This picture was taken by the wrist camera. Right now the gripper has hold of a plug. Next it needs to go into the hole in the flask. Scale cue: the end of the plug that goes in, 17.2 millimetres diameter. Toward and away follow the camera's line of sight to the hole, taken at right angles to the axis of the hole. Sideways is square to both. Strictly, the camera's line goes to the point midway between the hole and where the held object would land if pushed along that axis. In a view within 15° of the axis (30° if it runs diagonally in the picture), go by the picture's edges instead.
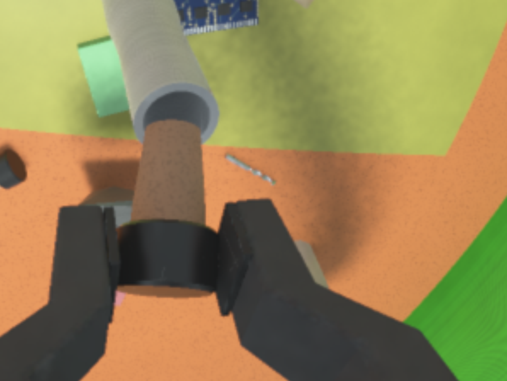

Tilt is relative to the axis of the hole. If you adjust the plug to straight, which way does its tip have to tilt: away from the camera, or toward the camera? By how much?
Away from the camera, 27 degrees

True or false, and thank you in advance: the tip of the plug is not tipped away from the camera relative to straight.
True

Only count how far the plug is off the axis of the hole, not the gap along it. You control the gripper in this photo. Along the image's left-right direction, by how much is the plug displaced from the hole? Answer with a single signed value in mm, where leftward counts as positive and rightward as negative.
+1.8 mm

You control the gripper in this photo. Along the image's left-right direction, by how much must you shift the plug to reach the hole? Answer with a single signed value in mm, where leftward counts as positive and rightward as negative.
-1.8 mm

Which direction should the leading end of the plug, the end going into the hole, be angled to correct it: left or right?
left
